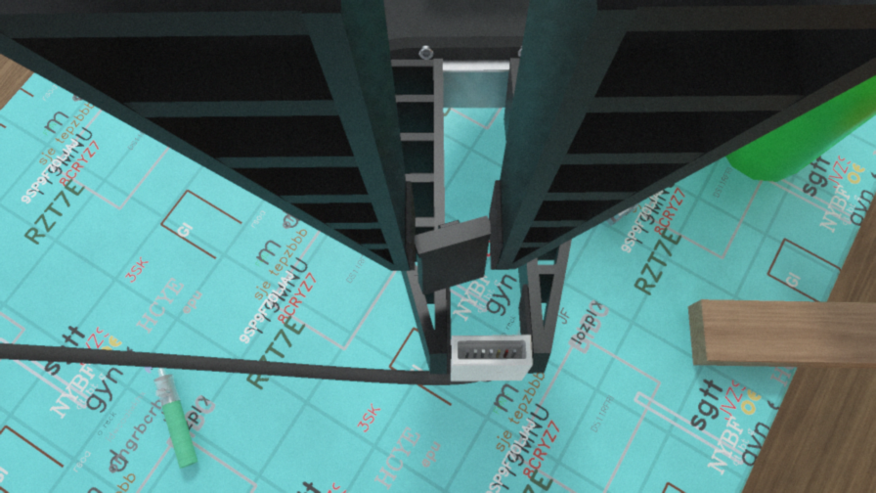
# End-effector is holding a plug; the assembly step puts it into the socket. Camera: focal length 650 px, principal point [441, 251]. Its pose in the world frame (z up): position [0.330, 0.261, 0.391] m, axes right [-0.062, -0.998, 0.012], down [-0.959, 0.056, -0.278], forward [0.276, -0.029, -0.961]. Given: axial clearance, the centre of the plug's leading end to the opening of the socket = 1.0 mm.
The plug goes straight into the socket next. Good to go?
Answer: Not yet. Tilt the plug's tail end 10 degrees towards the camera, pivoting on its leading end. Turn it 18 degrees clockwise, as seen from its tail end. Move the plug 13.1 mm right and 16.4 mm towards the camera. Then push it straight in.
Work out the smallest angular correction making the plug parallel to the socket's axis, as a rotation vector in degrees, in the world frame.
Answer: [-1, -10, 0]
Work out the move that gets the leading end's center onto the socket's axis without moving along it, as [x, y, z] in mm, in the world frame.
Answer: [-18.9, -9.0, 1.6]
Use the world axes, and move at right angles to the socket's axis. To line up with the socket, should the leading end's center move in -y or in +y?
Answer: -y
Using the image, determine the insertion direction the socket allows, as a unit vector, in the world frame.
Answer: [-0.08, -0.01, -1.00]
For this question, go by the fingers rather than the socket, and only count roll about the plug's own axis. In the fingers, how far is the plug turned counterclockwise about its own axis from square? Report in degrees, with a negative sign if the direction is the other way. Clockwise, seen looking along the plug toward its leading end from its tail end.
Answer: 18
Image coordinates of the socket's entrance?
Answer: [491, 349]
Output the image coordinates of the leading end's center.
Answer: [451, 279]
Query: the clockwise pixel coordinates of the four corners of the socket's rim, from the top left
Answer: [457, 340], [525, 340], [526, 359], [457, 359]
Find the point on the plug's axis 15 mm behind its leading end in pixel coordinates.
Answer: [452, 250]
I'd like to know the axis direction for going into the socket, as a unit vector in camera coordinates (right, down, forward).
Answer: [0.00, 0.35, 0.94]
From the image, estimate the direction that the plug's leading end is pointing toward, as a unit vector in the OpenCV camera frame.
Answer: [-0.01, 0.51, 0.86]
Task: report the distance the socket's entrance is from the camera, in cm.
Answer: 16.7 cm
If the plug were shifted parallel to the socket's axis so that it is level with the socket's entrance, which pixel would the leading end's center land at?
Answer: [451, 280]
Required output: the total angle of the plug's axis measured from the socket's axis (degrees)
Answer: 10
